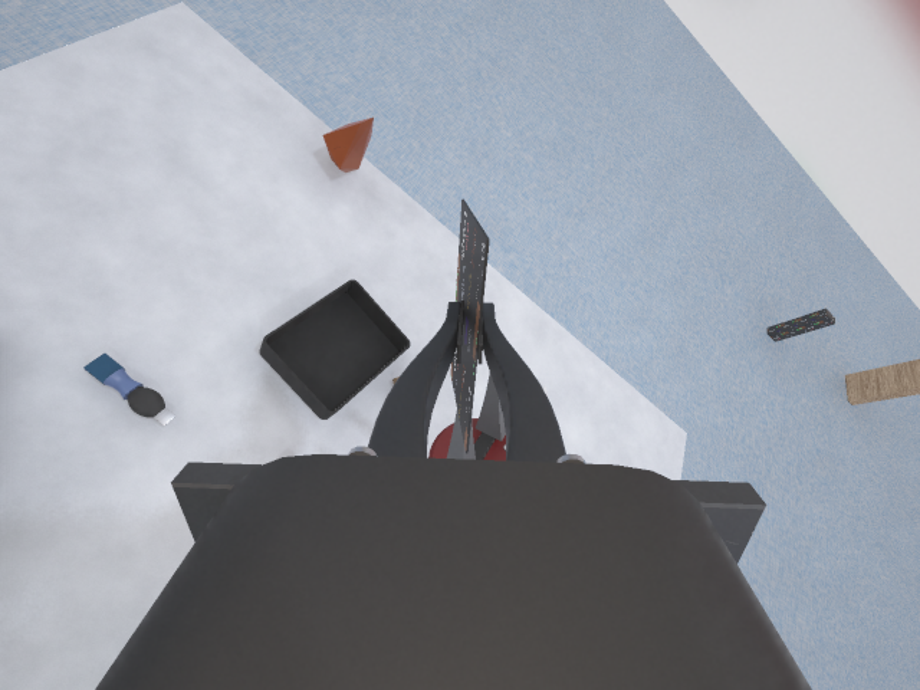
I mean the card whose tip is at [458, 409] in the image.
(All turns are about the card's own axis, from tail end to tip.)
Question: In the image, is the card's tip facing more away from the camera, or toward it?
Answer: Away

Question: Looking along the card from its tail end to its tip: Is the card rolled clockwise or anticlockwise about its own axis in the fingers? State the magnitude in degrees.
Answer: Anticlockwise, 10 degrees

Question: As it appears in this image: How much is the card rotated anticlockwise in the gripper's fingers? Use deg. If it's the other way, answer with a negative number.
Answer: 10

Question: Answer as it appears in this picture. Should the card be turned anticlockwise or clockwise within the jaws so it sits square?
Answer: Clockwise

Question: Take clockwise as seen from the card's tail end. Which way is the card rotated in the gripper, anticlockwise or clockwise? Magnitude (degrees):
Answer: Anticlockwise, 10 degrees
